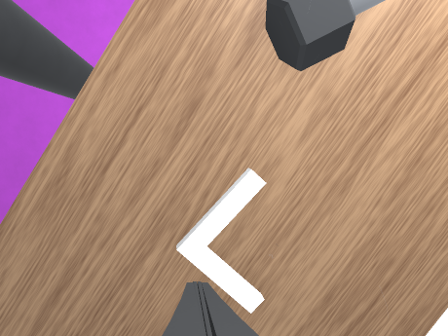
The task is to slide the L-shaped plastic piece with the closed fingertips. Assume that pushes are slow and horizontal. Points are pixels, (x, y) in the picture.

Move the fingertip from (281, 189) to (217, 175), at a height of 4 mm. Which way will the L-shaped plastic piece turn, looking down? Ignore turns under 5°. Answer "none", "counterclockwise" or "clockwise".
counterclockwise
